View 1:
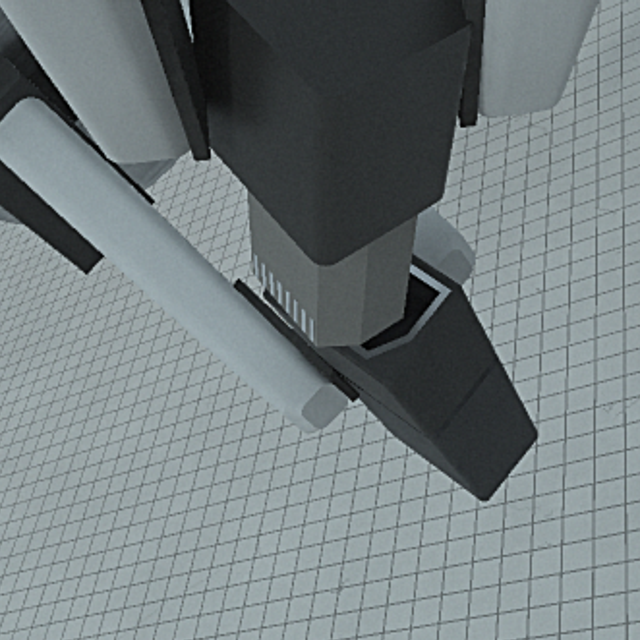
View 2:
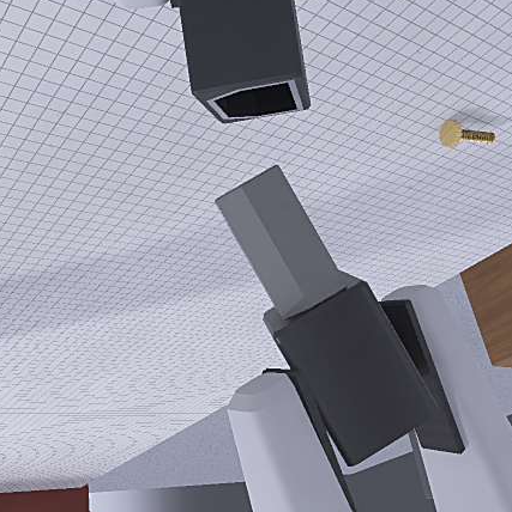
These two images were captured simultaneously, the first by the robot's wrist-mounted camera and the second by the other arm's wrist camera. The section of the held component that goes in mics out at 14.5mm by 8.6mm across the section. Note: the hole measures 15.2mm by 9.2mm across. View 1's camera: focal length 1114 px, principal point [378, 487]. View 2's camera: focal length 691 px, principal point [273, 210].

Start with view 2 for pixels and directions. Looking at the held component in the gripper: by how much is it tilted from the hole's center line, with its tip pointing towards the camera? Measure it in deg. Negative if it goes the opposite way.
7
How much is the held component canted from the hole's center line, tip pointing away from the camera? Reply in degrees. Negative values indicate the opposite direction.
-7
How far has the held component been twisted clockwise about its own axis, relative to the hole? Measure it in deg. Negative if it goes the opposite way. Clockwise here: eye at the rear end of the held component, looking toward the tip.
10
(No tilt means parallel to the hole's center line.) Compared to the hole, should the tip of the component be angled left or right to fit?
Right.
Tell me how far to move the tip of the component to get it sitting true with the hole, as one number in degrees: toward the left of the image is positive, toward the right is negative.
-21°
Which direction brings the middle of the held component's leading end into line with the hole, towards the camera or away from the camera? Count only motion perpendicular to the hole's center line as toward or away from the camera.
Towards
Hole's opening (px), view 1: [358, 290]
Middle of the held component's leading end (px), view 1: [320, 289]
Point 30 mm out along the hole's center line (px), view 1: [243, 134]
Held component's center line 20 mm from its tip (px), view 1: [324, 143]
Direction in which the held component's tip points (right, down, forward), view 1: [-0.06, 0.42, 0.91]
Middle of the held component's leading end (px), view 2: [242, 183]
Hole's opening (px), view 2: [257, 103]
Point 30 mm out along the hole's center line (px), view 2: [293, 341]
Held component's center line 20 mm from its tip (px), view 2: [320, 317]
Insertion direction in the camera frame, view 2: [-0.15, -0.99, 0.07]
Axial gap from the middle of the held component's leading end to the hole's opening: 9.5 mm
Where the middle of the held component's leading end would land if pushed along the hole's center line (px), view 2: [232, 111]
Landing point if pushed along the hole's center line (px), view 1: [351, 327]
